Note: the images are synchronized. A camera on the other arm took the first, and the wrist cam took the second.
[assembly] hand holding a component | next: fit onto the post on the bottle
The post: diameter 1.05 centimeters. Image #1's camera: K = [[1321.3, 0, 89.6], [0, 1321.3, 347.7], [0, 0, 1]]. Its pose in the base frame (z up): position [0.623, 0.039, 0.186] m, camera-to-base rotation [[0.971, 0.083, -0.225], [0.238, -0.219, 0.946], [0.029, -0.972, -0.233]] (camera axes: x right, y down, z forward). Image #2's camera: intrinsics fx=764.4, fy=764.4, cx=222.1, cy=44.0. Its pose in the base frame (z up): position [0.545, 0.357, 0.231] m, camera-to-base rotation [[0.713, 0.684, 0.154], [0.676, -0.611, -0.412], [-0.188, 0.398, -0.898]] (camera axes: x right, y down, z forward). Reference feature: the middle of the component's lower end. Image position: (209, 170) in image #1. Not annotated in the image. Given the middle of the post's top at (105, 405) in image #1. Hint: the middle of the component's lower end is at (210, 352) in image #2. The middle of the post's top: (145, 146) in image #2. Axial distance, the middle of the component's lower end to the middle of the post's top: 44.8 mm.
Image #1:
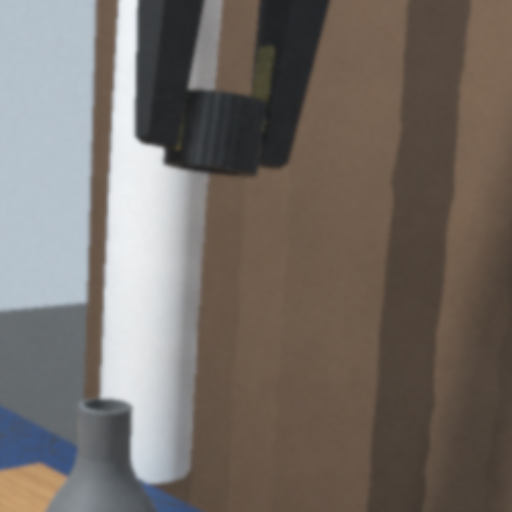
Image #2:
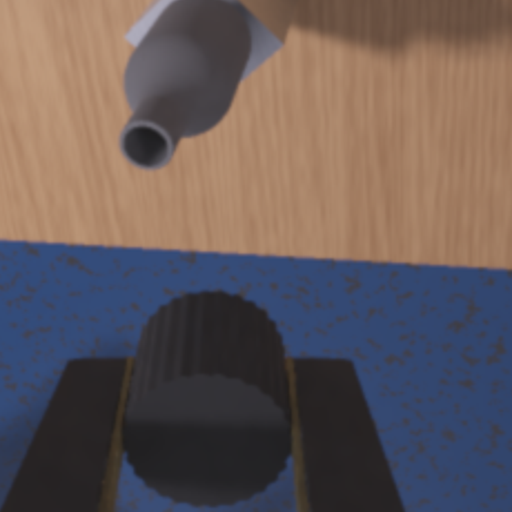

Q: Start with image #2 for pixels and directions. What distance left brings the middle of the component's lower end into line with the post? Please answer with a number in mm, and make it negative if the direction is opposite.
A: 20
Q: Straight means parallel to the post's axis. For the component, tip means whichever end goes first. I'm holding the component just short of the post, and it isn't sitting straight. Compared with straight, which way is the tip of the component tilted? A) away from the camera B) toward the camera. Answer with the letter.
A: A
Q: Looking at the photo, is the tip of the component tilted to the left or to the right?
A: To the left.
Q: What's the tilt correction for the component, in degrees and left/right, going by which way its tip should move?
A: 8° right
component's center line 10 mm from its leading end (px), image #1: (216, 118)
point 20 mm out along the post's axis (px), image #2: (110, 211)
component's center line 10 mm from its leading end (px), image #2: (208, 414)
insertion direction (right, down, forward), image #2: [0.19, -0.40, 0.90]
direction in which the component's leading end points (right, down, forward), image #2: [0.02, -0.32, 0.95]
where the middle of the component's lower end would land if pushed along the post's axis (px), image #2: (261, 160)
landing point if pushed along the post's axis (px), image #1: (198, 393)
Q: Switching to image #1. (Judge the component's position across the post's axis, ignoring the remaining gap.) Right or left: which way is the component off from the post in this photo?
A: It's off to the right.
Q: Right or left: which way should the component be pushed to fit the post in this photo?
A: It should be pushed to the left.
